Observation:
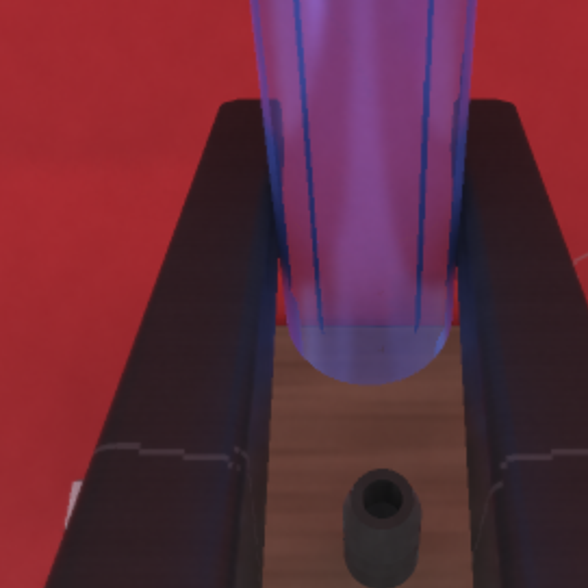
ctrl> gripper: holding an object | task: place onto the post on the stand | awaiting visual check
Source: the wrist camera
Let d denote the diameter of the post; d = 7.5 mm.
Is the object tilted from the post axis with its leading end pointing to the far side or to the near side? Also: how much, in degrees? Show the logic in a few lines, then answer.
If it were straight, the object would be seen about 32° from end-on
It's seen about 32° from end-on
Its back end leans 32 - 32 = 0°
Answer: 0°
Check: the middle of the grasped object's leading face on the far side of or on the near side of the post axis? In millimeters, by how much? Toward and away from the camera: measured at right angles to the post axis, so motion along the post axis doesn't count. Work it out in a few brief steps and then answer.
Leading end at (369, 312), post at (382, 498)
Gap along the axis ≈ 27.5 mm
Pushed straight on, it lands at (369, 472)
Its miss has a component of 25.6 px to the far side
Scale that way ≈ 10.36 px/mm
Offset = 25.6 / 10.36 = 2.5 mm
Answer: 2.5 mm to the far side
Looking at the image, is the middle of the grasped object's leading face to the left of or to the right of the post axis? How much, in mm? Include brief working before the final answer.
Leading end at (369, 312), post at (382, 498)
Gap along the axis ≈ 27.5 mm
Pushed straight on, it lands at (369, 472)
Its miss has a component of 13.5 px left
Scale that way ≈ 10.8 px/mm
Offset = 13.5 / 10.8 = 1.2 mm
Answer: 1.2 mm left
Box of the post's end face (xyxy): [350, 468, 413, 529]
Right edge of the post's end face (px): (413, 499)
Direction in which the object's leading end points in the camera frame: [0.01, 0.67, 0.74]
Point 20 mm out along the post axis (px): (384, 390)
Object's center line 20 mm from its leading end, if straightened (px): (369, 142)
